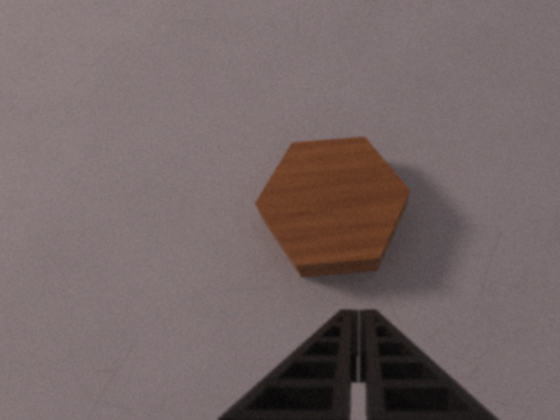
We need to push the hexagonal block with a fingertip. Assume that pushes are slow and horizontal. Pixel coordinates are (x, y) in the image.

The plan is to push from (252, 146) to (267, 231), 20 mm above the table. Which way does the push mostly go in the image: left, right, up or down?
down

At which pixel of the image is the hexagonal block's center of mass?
(333, 205)

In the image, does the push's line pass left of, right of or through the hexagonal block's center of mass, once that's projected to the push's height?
Left of it

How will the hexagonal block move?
It slides, and turns counterclockwise by about 25° (seen from above).
